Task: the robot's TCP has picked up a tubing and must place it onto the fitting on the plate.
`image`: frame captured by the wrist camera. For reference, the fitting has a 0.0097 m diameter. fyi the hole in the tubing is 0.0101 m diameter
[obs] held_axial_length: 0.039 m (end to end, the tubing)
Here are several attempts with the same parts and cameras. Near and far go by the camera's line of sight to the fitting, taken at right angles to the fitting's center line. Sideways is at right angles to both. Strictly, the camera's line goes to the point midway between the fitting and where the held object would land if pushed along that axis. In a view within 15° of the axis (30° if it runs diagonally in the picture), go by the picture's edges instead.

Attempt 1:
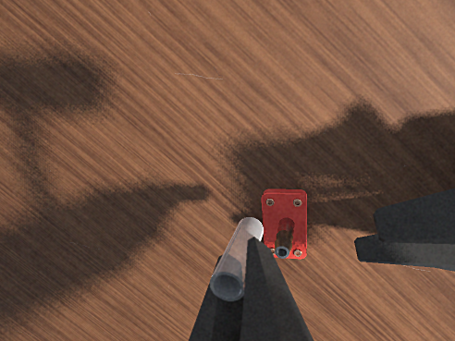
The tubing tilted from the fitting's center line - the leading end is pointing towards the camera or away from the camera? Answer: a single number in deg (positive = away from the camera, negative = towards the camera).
0
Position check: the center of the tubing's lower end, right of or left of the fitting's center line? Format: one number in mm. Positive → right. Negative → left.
-17.9
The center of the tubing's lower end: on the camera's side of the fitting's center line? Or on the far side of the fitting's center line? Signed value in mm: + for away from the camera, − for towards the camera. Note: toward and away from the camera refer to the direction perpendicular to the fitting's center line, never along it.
-13.5
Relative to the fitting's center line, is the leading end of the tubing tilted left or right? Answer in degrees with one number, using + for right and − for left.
0
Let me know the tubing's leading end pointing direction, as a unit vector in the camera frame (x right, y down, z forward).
[0.21, -0.36, 0.91]

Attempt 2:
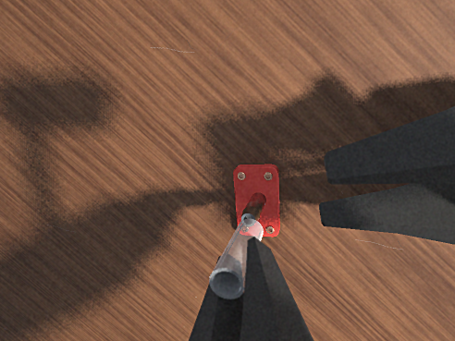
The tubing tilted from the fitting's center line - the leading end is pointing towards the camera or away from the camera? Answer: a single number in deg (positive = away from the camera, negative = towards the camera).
0
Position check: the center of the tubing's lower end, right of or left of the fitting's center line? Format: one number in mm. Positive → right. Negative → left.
3.1
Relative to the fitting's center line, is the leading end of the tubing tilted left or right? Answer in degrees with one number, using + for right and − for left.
0
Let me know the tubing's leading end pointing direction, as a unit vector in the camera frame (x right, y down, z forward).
[0.21, -0.30, 0.93]

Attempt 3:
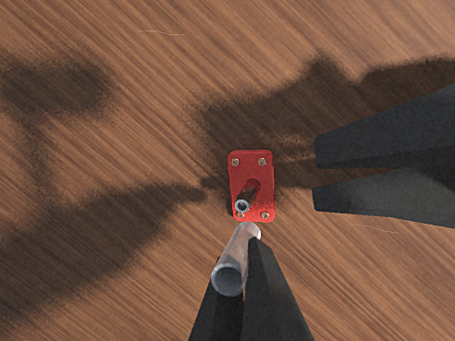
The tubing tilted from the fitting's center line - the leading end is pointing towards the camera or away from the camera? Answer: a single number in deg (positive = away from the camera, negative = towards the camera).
9
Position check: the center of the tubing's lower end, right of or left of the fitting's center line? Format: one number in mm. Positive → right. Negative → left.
8.5
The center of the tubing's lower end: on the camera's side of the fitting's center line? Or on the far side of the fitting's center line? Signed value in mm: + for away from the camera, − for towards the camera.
5.7
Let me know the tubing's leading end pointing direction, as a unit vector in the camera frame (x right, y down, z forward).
[0.16, -0.23, 0.96]

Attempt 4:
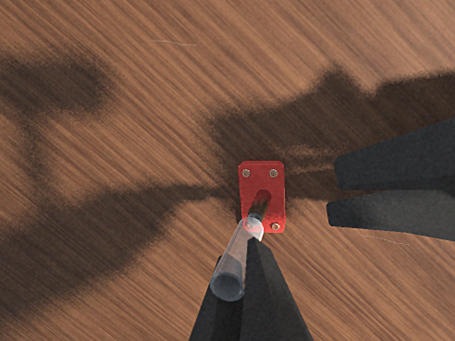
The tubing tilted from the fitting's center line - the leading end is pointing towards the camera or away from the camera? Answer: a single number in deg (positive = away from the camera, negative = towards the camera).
0
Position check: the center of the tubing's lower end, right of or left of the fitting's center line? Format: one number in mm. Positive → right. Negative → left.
0.0
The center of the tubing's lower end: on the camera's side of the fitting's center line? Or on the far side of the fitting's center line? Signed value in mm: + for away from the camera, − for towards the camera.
0.0
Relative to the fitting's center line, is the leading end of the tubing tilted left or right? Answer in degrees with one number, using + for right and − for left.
0
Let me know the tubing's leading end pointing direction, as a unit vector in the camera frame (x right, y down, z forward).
[0.21, -0.36, 0.91]

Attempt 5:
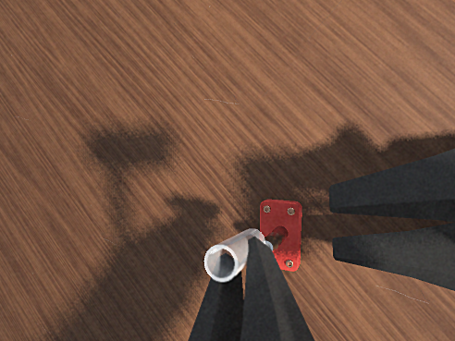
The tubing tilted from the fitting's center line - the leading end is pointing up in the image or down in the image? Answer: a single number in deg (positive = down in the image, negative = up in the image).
7
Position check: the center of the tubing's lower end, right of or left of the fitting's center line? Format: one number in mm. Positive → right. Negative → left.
0.0
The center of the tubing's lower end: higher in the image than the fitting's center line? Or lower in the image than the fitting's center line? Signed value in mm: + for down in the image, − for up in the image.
-10.0
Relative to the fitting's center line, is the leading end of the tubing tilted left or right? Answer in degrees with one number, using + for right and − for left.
-6
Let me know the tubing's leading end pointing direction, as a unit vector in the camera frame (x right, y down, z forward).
[0.29, 0.02, 0.96]

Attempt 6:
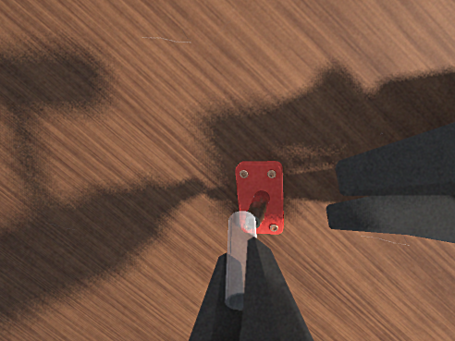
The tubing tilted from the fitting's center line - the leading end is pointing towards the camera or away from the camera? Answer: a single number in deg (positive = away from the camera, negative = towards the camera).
-11
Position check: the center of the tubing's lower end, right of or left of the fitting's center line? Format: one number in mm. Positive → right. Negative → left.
-5.2
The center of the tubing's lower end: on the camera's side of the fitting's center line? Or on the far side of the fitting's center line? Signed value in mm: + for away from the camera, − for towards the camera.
-3.3
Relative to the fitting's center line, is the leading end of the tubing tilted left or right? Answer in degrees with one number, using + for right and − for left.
-18
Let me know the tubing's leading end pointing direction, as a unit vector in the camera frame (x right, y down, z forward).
[-0.03, -0.62, 0.78]

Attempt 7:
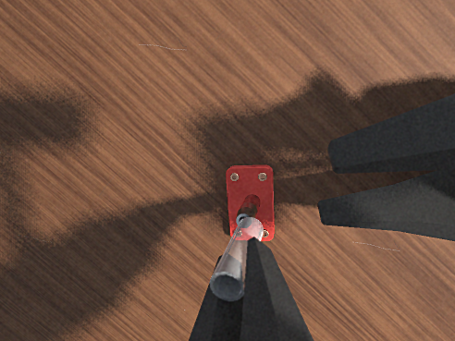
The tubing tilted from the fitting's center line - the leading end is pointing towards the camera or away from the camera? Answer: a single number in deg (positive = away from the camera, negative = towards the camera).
-7
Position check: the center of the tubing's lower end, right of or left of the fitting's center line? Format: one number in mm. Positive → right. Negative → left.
4.4
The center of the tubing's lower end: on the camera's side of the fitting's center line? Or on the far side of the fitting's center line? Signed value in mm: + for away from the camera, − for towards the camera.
1.1
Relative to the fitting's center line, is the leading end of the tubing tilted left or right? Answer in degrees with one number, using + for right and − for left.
1
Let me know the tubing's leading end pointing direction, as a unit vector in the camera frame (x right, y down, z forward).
[0.21, -0.36, 0.91]
